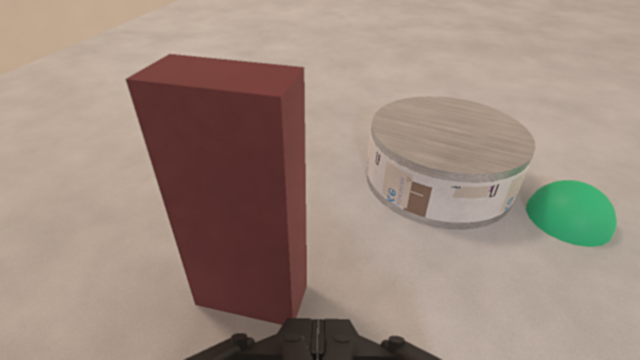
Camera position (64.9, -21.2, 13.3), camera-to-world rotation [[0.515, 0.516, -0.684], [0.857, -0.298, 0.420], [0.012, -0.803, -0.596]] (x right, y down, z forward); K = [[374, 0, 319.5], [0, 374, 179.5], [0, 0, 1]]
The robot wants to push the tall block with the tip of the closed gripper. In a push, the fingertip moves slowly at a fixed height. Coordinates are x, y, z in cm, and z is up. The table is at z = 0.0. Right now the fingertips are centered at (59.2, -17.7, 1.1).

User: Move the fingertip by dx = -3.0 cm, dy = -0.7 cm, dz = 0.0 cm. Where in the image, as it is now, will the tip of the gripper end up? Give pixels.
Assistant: (263, 295)

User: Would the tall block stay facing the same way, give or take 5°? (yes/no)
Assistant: no

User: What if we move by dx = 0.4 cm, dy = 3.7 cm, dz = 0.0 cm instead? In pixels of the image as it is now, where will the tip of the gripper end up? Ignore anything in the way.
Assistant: (408, 310)

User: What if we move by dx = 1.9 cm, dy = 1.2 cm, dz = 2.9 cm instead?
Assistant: (392, 330)

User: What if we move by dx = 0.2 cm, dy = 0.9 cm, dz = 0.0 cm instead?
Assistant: (342, 341)
